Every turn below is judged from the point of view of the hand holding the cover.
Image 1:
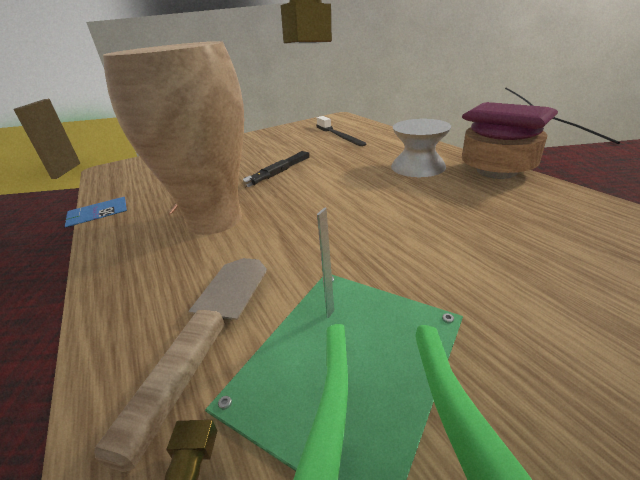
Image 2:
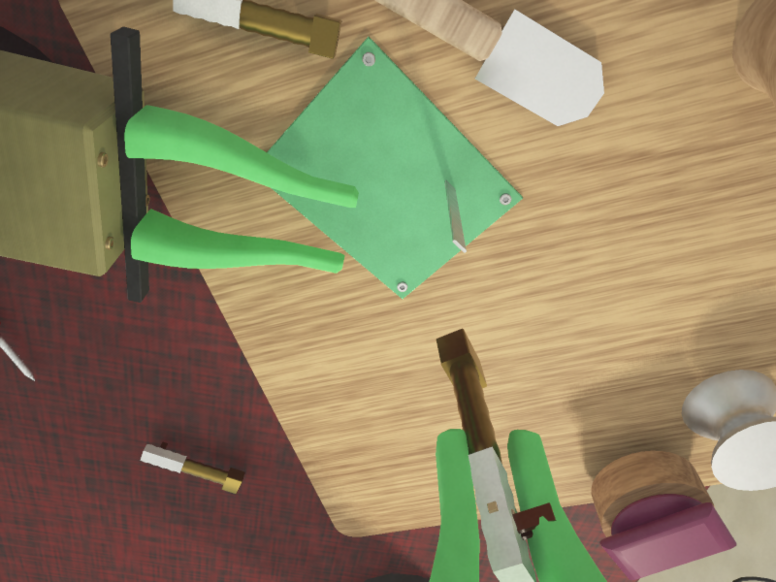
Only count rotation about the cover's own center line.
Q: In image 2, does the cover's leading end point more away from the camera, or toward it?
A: away
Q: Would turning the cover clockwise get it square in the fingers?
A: yes
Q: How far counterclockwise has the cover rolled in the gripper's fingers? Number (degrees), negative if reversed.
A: +26
